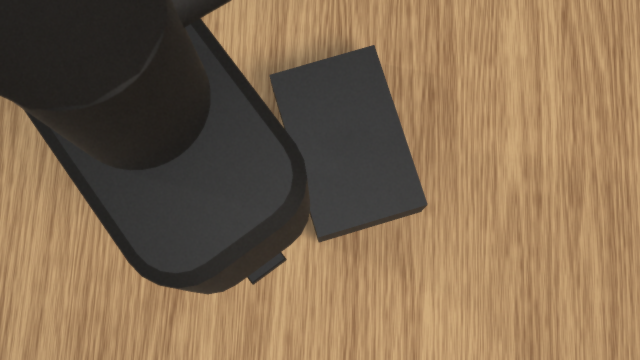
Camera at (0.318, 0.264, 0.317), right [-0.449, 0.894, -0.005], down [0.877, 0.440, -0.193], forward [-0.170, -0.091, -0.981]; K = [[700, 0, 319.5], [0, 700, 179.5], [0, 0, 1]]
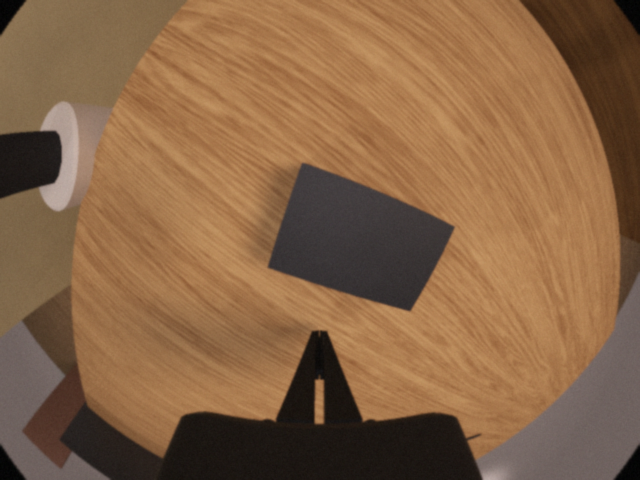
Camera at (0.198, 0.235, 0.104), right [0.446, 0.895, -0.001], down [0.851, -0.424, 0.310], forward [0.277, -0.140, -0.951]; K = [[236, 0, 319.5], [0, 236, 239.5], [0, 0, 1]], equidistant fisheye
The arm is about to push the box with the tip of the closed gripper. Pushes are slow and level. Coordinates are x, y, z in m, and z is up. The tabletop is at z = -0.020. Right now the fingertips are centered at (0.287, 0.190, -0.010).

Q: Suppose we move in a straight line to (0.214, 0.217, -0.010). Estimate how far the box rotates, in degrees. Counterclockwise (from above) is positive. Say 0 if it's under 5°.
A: -37
